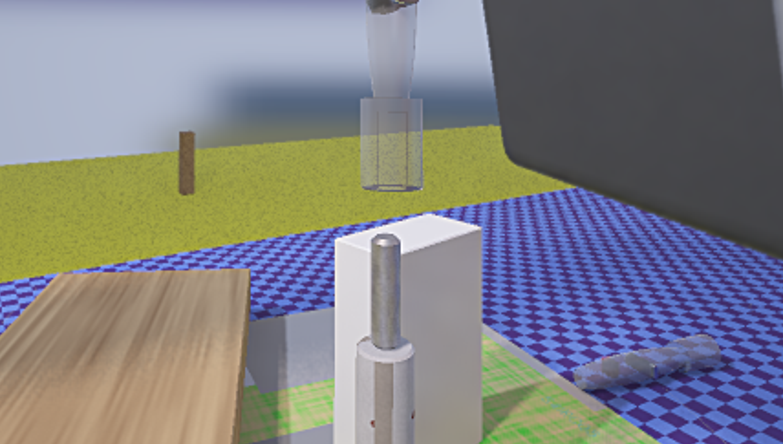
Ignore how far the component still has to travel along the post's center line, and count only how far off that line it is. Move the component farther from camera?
No
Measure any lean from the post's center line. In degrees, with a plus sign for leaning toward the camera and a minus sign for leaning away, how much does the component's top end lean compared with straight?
-6°
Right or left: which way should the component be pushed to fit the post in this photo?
It should be pushed to the left.
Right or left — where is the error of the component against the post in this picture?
Right
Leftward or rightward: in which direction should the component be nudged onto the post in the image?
Leftward
